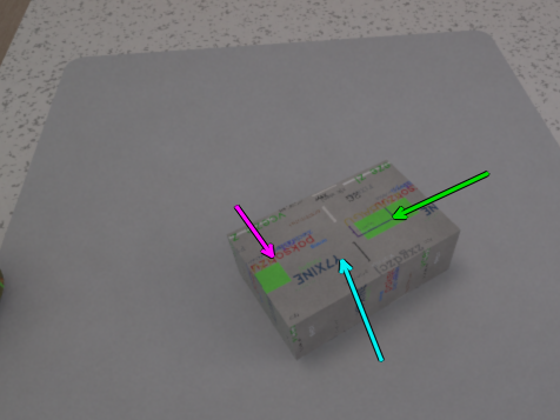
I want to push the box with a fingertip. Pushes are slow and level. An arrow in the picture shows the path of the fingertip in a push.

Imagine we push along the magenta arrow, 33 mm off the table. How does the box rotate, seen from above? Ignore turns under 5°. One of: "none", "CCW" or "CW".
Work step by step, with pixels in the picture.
The push goes from [236, 207] to [272, 255].
In the picture, it goes mostly down.
The center of mass is at [344, 252]. Projected to the push's height, it's at [344, 238].
The push's line passes left of the center of mass.
Pushing down, left of the center of mass, turns it counterclockwise.
Answer: CCW
